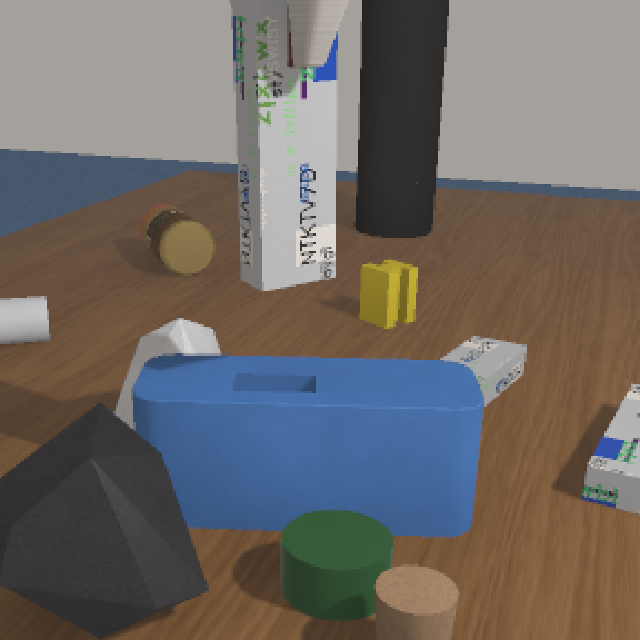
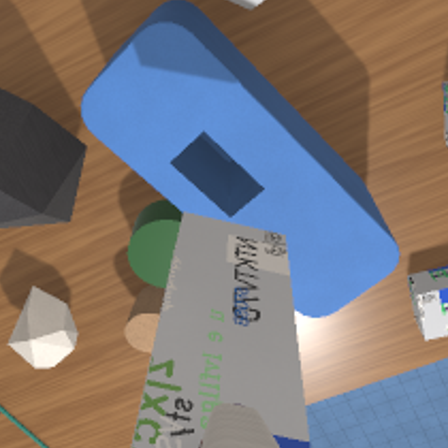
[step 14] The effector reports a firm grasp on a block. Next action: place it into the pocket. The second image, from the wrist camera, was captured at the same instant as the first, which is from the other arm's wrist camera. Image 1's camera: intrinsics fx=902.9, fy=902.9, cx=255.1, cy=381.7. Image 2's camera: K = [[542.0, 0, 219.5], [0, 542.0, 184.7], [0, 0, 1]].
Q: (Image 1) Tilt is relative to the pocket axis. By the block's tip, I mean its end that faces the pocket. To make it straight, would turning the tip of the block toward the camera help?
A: Yes

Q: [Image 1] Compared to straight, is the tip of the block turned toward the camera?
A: No

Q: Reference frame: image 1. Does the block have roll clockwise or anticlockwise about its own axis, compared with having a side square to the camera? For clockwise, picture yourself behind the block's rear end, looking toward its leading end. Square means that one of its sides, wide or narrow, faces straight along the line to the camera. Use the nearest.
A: Anticlockwise

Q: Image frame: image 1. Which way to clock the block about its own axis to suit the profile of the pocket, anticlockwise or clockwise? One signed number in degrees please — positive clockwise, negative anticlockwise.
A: 32.3

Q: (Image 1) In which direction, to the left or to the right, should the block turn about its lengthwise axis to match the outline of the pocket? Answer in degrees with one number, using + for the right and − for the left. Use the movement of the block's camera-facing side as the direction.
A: -32.3

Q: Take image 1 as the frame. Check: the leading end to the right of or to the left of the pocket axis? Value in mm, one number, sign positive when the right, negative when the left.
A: 4

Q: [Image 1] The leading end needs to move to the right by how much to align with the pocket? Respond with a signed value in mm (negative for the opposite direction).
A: -4
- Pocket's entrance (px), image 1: (274, 382)
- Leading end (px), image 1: (288, 279)
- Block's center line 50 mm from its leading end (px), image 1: (286, 117)
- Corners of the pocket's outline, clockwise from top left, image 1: (235, 373), (315, 375), (315, 392), (231, 390)
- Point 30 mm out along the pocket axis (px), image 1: (275, 296)
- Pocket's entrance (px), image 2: (217, 176)
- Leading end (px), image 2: (228, 245)
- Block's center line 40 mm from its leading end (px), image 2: (221, 360)
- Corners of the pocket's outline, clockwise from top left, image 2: (169, 162), (203, 130), (264, 189), (230, 218)
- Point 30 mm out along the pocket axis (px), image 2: (216, 224)
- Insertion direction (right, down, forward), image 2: [0.00, -0.44, 0.90]
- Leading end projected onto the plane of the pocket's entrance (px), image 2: (227, 183)
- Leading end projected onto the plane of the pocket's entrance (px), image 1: (286, 382)

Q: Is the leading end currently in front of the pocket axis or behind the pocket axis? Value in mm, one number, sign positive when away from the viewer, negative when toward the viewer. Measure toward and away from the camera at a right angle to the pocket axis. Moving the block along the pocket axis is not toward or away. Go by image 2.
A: 3

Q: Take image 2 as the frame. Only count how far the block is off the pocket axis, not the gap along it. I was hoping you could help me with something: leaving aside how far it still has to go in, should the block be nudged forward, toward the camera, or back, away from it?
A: forward
